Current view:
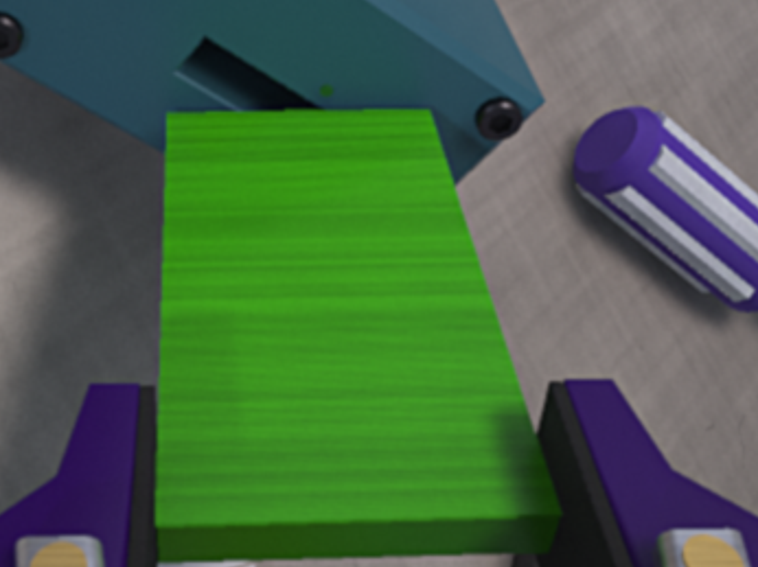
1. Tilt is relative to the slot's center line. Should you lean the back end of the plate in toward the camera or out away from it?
toward
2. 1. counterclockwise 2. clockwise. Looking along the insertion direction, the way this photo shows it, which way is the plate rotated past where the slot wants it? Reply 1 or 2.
1
